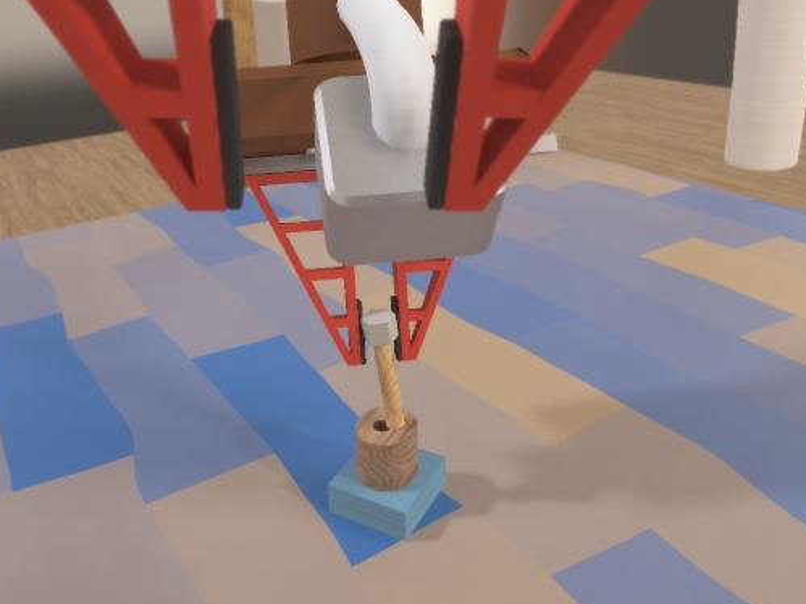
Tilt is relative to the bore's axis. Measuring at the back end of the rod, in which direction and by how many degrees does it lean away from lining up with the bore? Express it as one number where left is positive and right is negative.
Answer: +6°
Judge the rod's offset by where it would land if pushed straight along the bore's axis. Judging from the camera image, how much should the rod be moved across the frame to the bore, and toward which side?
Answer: 4.5 mm toward the left
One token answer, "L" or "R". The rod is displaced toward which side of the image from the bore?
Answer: R
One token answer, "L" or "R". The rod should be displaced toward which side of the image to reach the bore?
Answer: L
